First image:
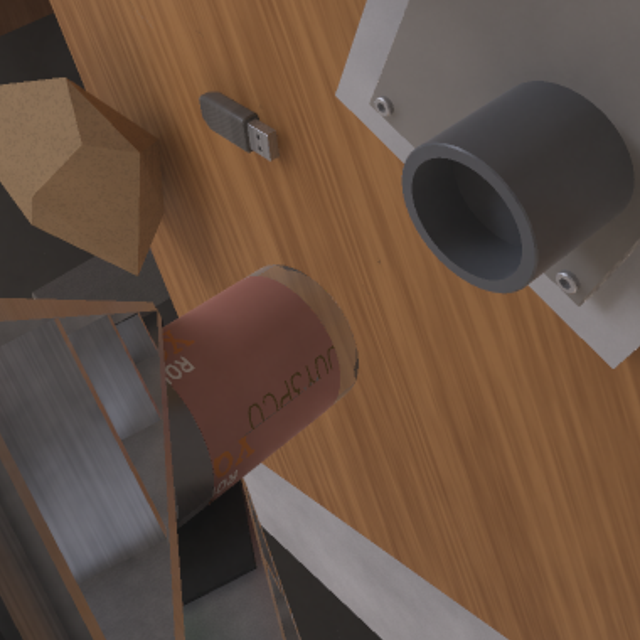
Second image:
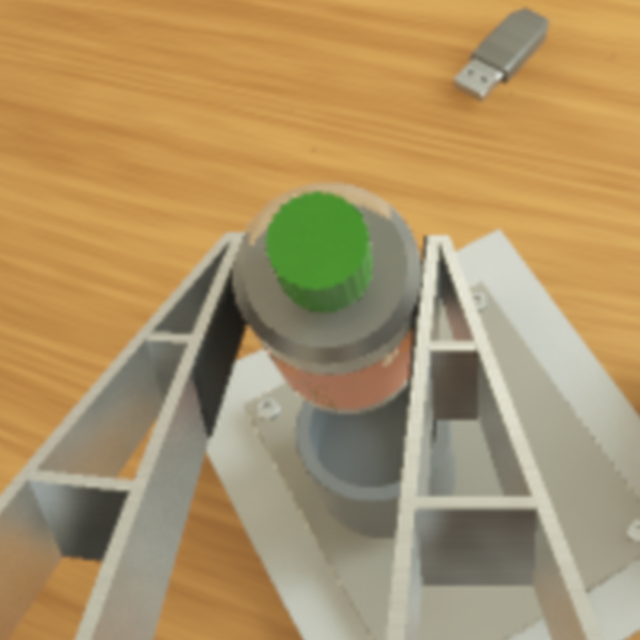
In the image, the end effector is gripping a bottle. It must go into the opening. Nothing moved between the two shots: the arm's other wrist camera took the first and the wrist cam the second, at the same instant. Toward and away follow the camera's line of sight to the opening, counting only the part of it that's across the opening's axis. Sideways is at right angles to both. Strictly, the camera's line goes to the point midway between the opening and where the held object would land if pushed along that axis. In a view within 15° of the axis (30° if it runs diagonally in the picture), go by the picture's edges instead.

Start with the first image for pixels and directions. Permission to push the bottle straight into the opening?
No. Tilt the bottle's rear end 14° farther from the camera, pivoting on its leading end. Then push it straight in.
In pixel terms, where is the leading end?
[305, 327]
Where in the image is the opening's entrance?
[463, 219]
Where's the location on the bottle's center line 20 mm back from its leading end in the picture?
[233, 378]
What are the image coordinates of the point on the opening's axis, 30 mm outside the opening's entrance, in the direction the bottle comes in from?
[361, 290]
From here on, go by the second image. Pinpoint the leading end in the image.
[348, 343]
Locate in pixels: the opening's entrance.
[372, 427]
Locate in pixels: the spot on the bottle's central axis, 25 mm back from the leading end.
[337, 309]
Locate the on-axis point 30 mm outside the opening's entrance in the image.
[356, 374]
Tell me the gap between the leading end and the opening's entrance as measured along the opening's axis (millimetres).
44.7
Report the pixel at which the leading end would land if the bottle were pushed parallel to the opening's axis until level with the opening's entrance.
[373, 428]
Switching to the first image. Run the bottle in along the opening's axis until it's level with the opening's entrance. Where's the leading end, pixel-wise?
[464, 218]
